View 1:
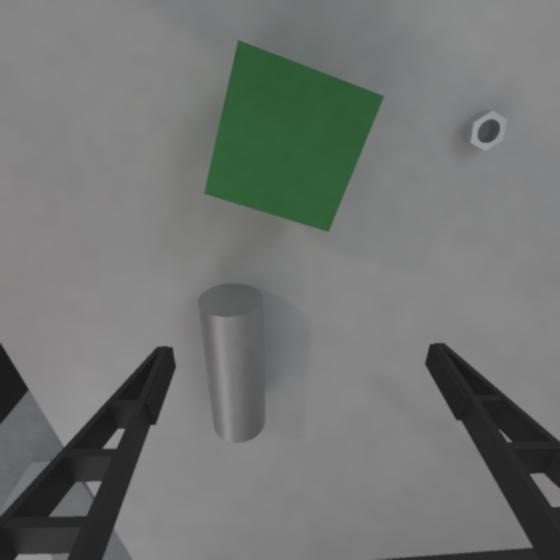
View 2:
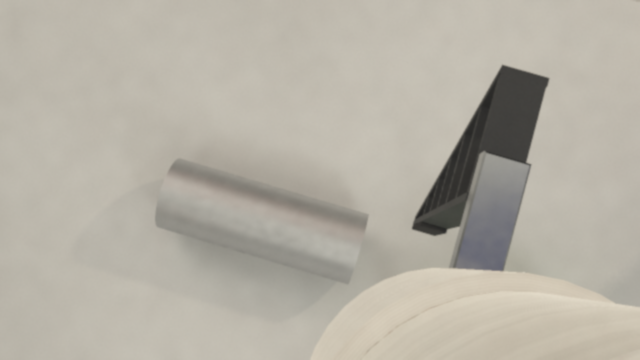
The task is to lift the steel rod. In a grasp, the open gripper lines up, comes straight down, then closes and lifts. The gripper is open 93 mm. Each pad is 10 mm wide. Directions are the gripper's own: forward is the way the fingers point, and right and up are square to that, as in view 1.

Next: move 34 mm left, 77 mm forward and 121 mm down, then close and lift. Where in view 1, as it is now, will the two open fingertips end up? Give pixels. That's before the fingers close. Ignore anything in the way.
(176, 416) and (305, 414)

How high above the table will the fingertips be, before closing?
15 mm

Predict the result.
It swings in the fingers, since they grip too far from its center of mass.

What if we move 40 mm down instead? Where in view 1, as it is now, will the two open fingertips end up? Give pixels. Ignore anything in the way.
(188, 431) and (407, 427)

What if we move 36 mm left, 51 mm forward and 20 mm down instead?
(134, 322) and (313, 320)
